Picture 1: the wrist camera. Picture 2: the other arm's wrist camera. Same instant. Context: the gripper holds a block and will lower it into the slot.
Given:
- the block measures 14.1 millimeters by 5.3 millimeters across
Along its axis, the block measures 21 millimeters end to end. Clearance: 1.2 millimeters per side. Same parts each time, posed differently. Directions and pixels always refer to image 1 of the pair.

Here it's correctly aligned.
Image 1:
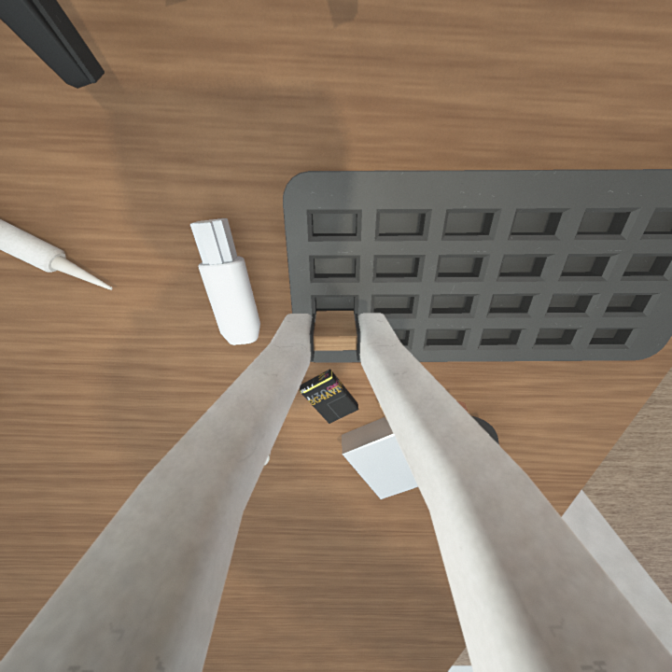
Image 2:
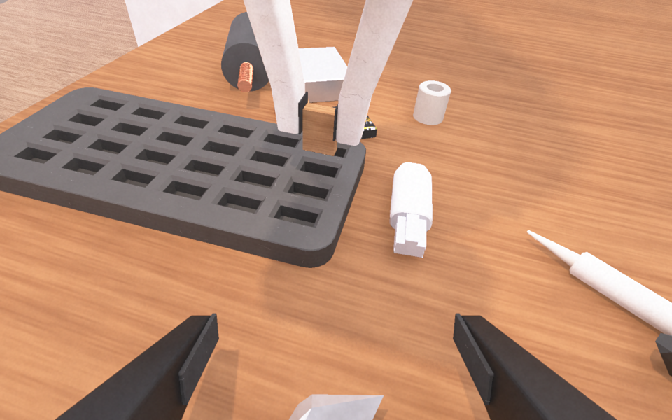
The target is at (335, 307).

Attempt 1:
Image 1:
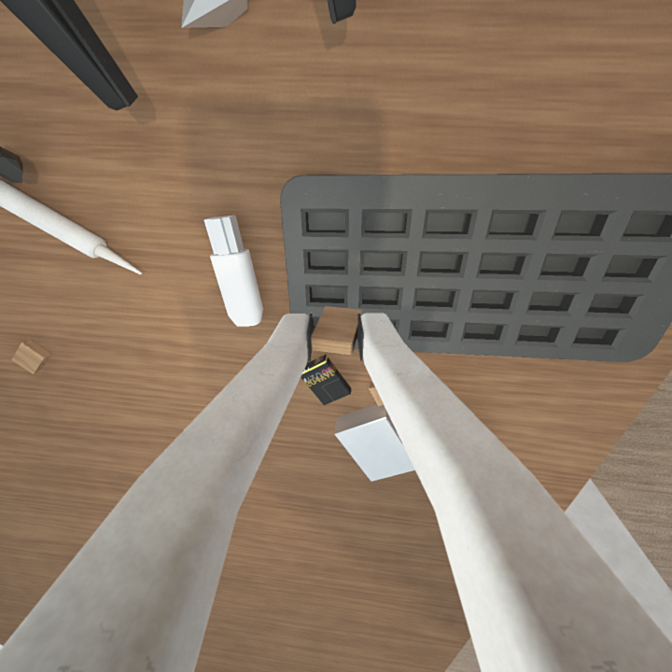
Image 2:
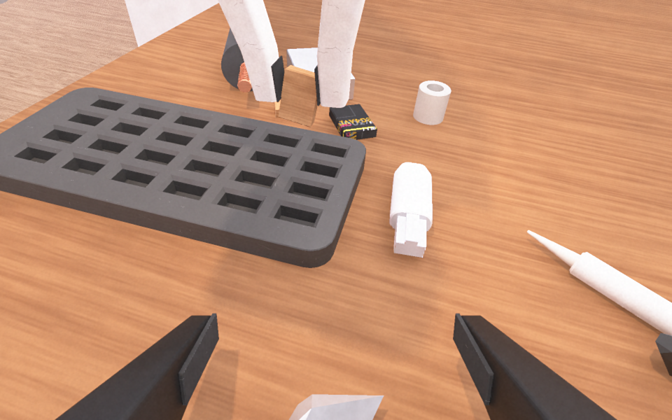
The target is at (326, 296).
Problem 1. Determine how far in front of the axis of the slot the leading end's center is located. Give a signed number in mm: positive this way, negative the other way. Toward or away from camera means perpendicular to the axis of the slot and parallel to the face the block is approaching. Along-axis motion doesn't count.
5.2
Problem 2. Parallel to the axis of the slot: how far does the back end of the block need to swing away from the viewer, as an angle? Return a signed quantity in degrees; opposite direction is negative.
-10.3
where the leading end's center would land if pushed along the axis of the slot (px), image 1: (347, 291)
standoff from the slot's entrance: 23.8 mm

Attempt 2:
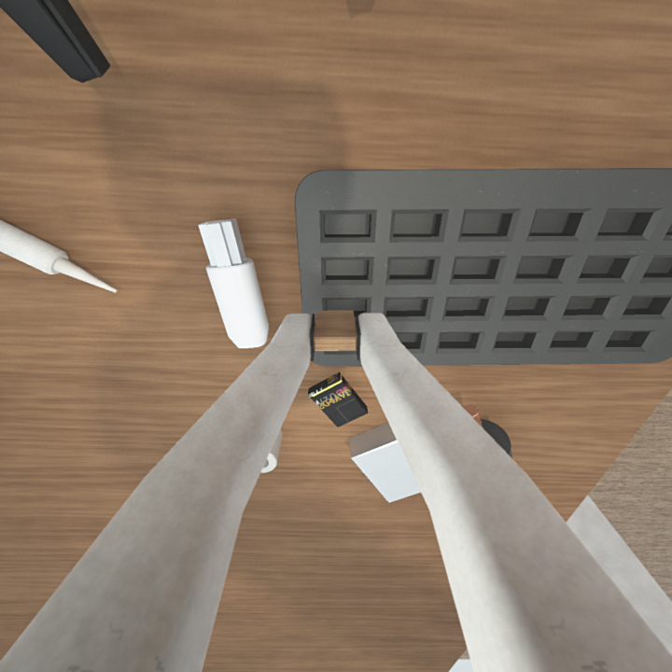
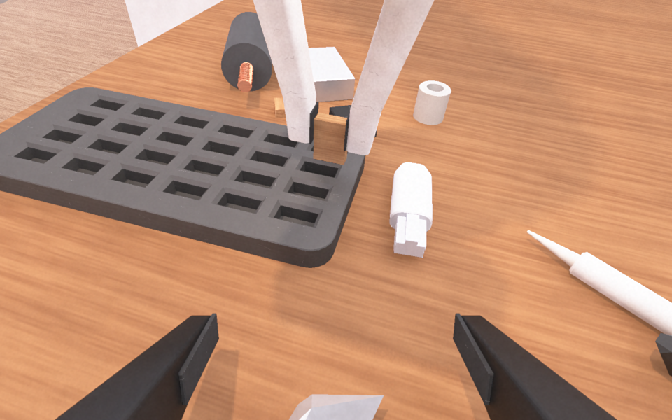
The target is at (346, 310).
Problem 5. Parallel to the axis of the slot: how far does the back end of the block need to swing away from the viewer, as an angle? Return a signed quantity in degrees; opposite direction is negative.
-0.8
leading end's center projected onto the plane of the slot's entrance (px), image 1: (334, 310)
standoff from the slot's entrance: 5.5 mm
